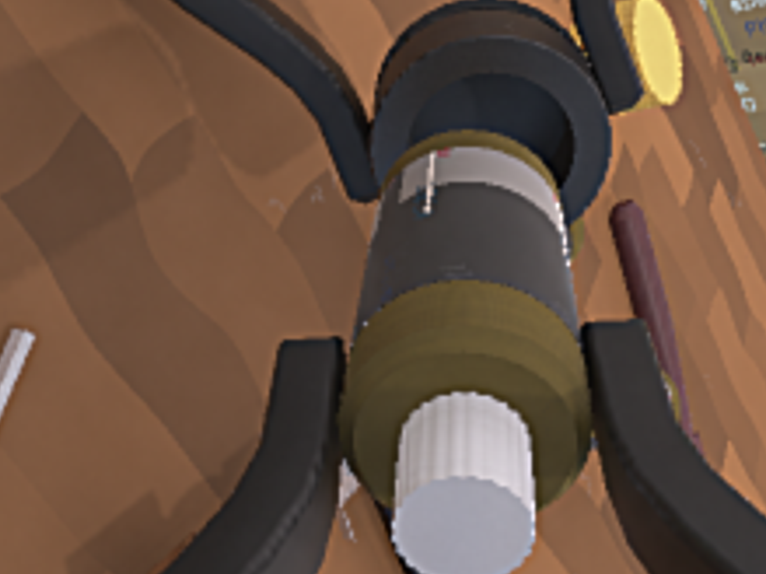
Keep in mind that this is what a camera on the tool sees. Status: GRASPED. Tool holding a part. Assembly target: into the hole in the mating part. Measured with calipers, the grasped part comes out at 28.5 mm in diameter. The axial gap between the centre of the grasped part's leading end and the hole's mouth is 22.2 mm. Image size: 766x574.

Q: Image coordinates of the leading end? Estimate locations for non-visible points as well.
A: (468, 206)
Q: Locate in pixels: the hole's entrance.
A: (491, 150)
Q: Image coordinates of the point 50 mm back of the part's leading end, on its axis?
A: (465, 428)
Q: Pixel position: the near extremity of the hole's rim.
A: (483, 73)
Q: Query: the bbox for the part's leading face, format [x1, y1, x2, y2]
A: [391, 136, 546, 273]
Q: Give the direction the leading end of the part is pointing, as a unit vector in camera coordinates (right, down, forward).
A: [0.02, -0.37, 0.93]
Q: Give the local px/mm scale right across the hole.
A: 5.6
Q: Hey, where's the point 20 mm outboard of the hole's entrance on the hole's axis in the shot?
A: (498, 205)
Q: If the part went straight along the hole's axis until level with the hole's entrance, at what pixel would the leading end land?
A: (463, 145)
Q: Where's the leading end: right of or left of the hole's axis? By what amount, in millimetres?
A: left, 4.8 mm
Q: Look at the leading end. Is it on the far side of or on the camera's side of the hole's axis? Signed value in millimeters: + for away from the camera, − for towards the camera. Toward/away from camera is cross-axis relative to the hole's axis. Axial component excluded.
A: -1.7
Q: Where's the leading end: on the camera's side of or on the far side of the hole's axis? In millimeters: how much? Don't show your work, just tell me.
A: camera's side, 1.7 mm
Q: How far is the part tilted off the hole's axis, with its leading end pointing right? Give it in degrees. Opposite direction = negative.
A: 3
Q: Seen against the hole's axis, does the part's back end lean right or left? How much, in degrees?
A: left, 3°
